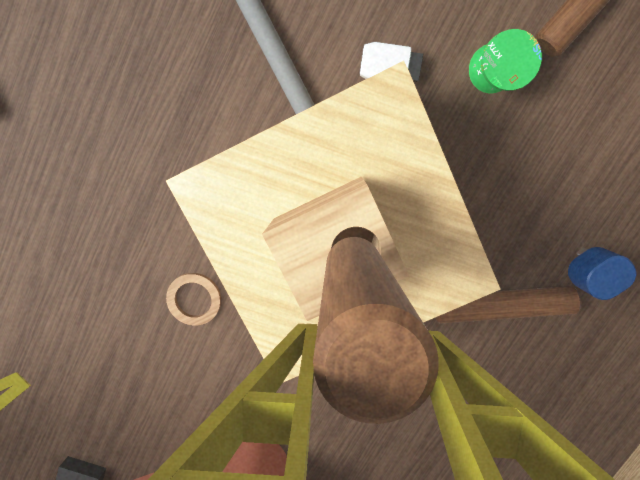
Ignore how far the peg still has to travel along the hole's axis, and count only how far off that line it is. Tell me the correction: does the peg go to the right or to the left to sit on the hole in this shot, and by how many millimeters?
To the right, 1.8 millimeters
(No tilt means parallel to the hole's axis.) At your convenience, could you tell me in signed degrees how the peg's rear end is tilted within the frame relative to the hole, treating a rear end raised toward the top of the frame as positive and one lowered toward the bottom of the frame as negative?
+6°
